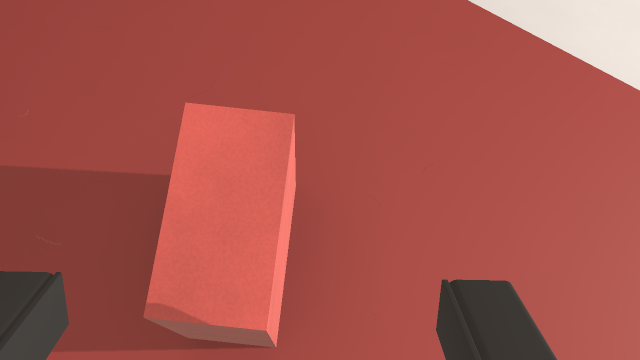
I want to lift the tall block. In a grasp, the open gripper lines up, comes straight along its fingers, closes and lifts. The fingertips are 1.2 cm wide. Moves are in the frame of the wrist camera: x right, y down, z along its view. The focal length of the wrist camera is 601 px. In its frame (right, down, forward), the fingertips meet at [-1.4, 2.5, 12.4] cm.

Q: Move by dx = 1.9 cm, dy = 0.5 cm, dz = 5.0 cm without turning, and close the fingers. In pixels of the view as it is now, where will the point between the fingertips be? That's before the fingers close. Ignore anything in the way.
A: [338, 285]

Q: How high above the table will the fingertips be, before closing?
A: 3.9 cm

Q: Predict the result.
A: A finger hits the tall block on the way in.
